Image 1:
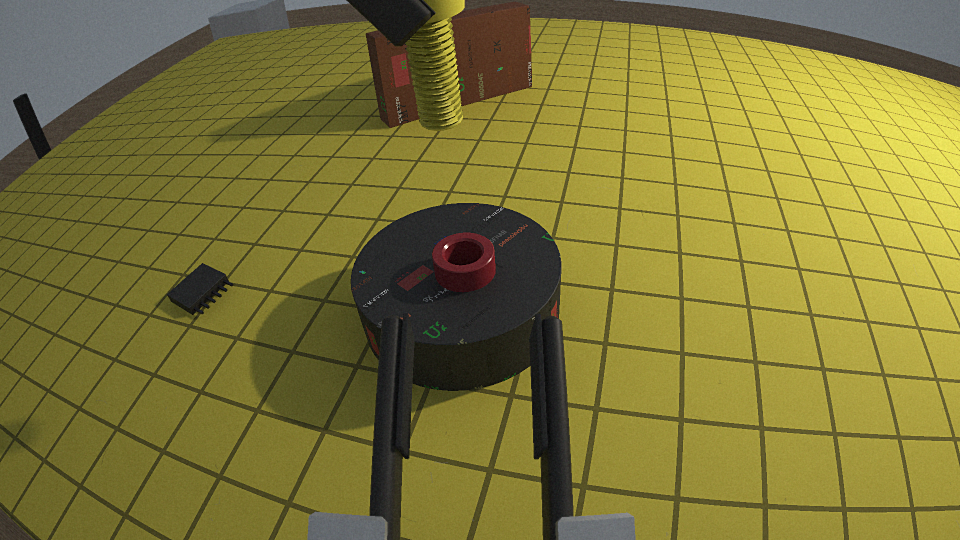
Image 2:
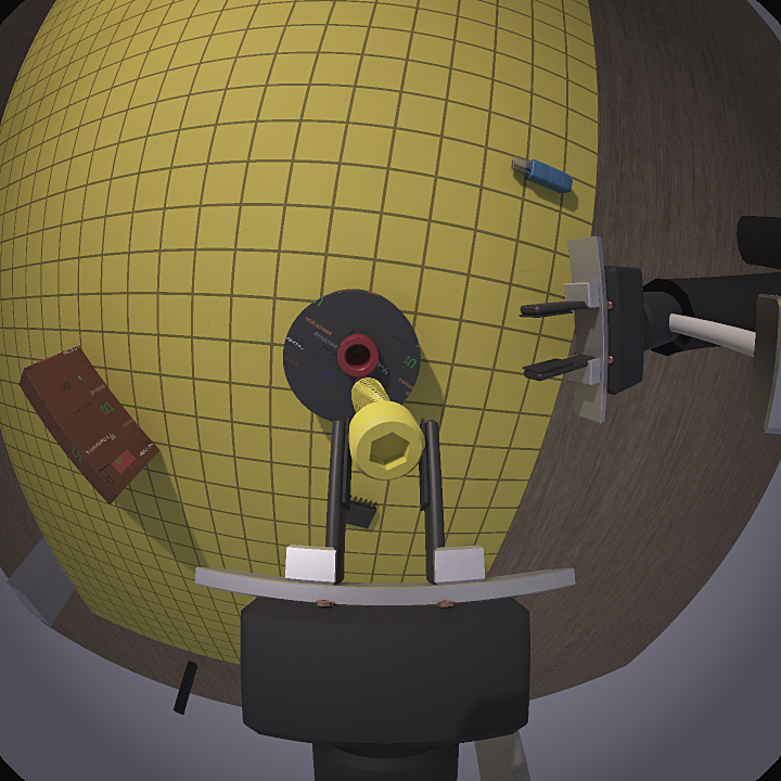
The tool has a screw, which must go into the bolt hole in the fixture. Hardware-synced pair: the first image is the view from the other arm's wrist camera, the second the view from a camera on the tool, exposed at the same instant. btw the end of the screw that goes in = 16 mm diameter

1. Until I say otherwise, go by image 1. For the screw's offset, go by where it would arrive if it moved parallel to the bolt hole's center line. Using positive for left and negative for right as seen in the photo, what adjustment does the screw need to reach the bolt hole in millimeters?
-2.2 mm
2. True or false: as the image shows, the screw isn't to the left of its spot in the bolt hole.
False
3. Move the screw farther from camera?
Yes
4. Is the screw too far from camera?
No
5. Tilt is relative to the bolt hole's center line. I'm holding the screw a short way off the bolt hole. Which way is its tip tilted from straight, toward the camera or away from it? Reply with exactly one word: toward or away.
away
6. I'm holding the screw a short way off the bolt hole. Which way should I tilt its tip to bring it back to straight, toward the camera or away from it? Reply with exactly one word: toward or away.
toward
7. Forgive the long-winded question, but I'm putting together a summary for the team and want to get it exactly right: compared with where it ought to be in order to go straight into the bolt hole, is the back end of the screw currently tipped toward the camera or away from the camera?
Toward
